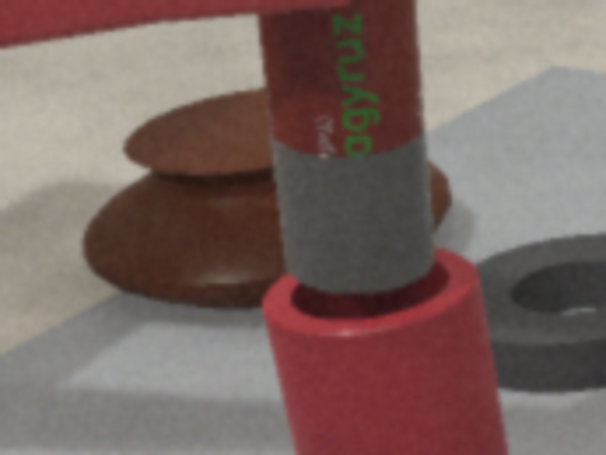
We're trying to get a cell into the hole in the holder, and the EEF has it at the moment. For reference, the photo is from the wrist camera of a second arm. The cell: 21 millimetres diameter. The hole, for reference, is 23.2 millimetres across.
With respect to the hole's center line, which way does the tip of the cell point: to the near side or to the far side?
far side
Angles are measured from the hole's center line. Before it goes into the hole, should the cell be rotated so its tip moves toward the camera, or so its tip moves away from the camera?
It should be rotated so its tip moves toward the camera.
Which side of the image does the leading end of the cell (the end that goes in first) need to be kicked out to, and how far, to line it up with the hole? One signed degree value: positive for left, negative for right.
-5°
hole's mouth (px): (370, 286)
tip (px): (360, 262)
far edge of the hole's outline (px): (364, 257)
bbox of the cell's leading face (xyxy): [286, 231, 434, 295]
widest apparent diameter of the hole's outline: 161 px
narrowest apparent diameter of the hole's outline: 61 px
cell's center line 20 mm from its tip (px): (347, 126)
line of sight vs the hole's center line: 68 degrees
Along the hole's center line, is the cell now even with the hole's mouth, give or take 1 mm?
no
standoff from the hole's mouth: 5 mm
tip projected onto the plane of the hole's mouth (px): (366, 294)
